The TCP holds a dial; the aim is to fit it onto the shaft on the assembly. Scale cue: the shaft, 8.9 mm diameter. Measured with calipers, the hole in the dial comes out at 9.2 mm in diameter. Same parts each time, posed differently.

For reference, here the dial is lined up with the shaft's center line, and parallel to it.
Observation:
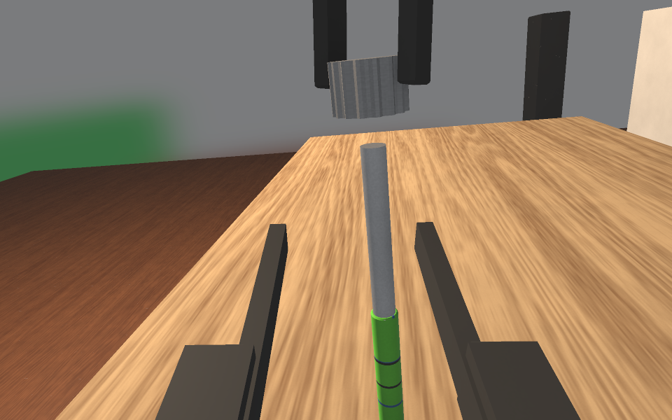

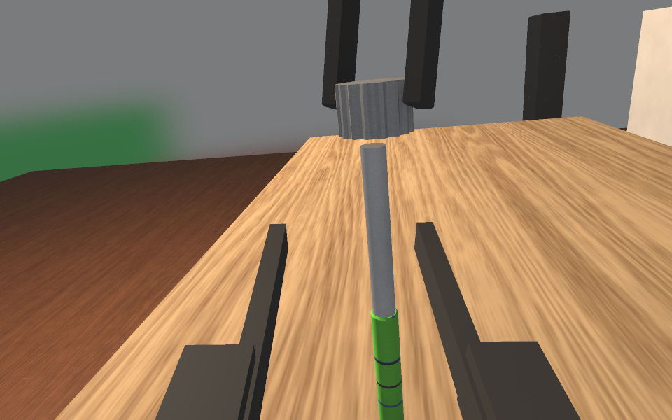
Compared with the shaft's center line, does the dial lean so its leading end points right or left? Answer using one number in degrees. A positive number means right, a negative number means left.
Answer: 0
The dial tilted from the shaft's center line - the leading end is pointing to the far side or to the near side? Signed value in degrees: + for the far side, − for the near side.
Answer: -1
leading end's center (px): [376, 132]
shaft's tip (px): [372, 145]
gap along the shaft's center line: 4 mm

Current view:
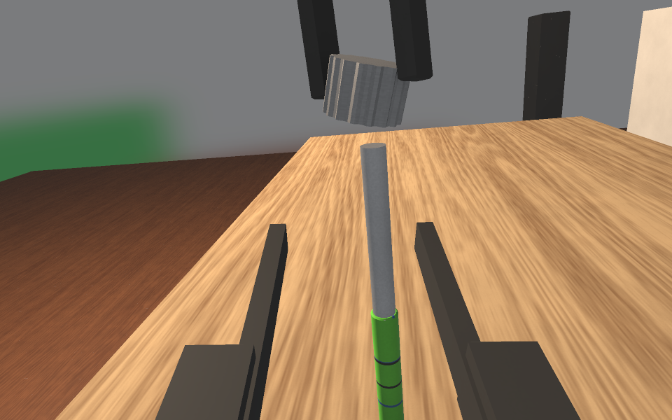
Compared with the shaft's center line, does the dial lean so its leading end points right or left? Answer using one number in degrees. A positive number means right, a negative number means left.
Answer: -14
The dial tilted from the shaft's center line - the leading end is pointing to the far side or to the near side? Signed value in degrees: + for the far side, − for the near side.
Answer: 4
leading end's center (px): [361, 116]
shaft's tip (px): [372, 145]
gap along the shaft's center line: 11 mm

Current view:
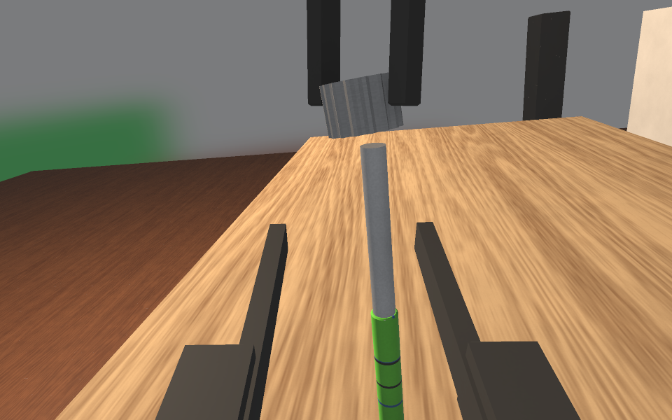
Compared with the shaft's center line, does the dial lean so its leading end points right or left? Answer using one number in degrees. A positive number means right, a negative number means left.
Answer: 5
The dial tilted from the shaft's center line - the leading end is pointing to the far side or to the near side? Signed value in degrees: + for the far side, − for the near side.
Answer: -5
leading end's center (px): [365, 131]
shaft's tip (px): [372, 145]
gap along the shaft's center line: 5 mm

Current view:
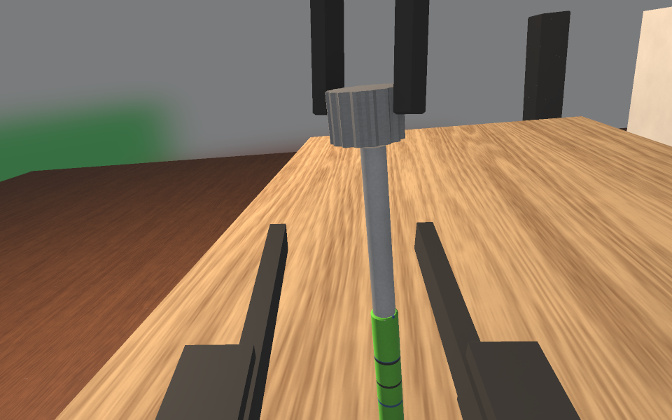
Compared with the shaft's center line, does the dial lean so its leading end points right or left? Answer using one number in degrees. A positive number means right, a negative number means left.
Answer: 0
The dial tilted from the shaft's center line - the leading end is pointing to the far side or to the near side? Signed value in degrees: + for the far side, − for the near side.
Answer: 0
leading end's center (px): [367, 139]
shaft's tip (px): [372, 145]
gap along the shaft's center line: 2 mm

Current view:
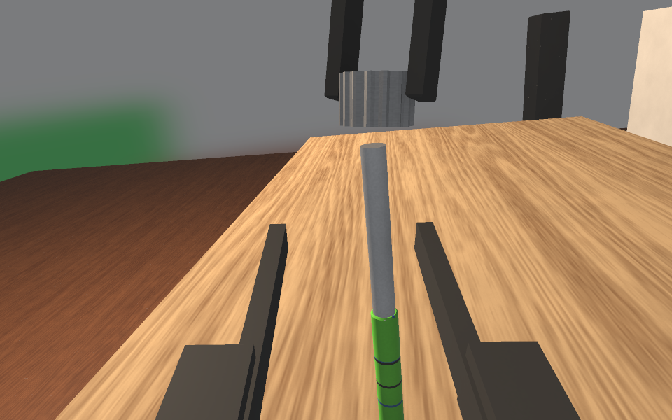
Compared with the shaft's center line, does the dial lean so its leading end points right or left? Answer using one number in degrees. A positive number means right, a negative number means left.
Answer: -5
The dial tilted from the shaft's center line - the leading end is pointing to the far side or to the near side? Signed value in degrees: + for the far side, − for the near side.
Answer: -6
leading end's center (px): [376, 125]
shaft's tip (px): [372, 145]
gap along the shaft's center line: 6 mm

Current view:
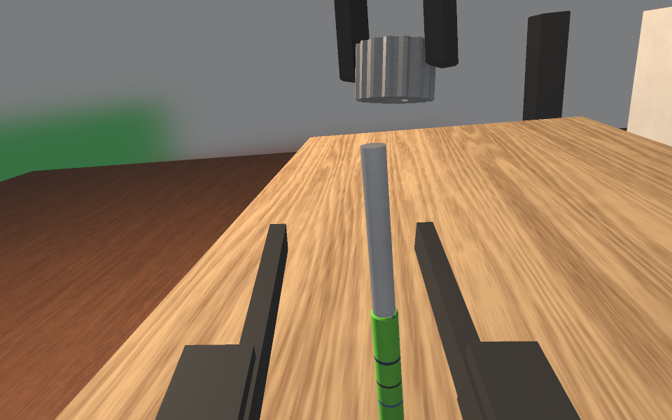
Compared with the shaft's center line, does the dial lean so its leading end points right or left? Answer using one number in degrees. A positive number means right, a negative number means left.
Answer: -5
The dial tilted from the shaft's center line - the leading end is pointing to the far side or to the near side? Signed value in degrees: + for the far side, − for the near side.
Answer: -11
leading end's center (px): [393, 100]
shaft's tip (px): [372, 145]
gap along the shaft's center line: 14 mm

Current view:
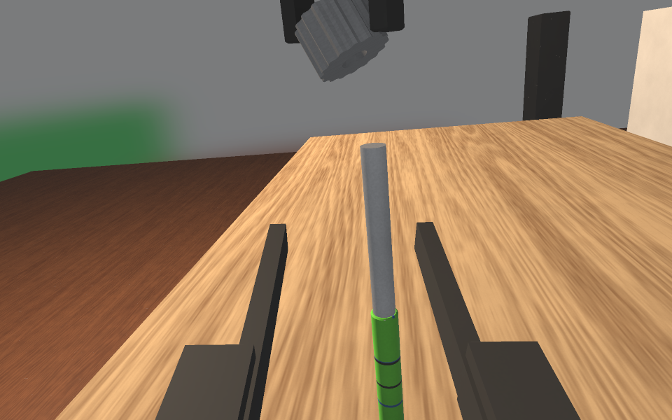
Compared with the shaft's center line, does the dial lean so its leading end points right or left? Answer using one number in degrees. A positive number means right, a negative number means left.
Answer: 25
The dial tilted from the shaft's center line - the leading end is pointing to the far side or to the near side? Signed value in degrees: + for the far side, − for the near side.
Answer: -19
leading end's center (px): [354, 59]
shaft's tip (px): [372, 145]
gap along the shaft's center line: 28 mm
